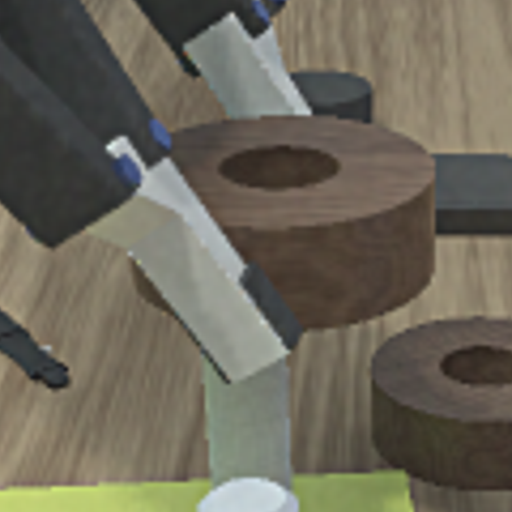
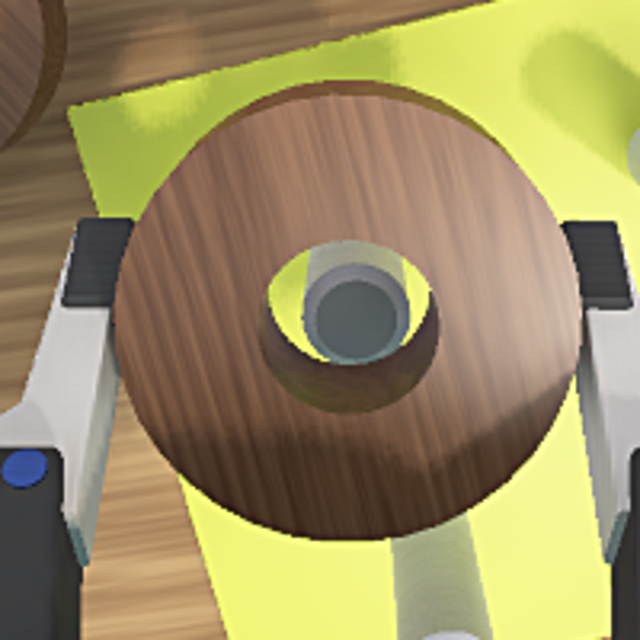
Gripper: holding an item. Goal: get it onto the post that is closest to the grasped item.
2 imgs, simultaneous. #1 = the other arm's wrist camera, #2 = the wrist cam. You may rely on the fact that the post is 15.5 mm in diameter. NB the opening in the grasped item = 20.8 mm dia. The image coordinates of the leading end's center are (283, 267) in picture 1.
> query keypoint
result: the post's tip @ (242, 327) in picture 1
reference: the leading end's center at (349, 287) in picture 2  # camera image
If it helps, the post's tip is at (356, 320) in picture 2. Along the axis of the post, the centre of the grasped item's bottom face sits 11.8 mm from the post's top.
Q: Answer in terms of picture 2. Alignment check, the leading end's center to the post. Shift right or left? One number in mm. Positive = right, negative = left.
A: 0.9

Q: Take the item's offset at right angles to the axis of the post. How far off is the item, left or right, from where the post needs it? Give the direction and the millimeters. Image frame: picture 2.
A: 0.9 mm left

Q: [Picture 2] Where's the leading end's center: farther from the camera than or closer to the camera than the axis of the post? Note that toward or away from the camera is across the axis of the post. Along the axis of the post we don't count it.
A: closer

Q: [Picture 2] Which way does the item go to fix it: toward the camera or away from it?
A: Away from the camera, 7.9 mm.
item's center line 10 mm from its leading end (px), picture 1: (281, 213)
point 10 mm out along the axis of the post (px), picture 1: (239, 276)
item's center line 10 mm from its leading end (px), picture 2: (349, 309)
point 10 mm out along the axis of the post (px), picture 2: (356, 341)
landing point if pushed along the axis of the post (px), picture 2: (349, 265)
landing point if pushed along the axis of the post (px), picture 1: (286, 328)
